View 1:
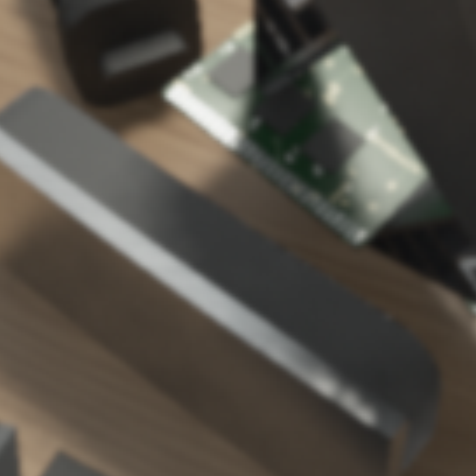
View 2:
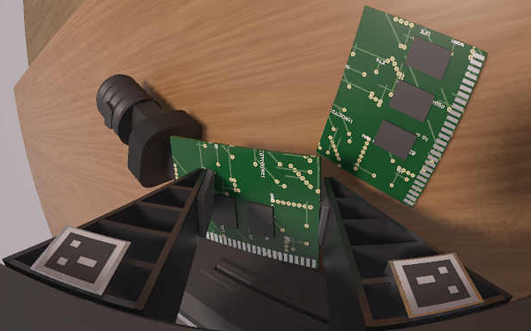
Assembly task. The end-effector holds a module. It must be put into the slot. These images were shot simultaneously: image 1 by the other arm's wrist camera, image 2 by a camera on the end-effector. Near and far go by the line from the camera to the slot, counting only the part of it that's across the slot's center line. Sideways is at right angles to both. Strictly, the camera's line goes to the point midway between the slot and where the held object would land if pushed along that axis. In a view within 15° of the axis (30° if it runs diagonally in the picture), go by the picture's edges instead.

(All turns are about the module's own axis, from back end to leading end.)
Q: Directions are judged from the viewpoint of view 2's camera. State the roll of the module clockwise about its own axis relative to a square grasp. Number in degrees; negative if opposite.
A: 26
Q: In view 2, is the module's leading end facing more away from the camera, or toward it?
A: Away
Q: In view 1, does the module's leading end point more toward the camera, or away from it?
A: Toward
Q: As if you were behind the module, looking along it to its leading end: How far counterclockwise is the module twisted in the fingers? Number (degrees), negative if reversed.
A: -26
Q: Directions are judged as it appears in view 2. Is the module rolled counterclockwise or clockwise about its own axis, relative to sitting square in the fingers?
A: Clockwise
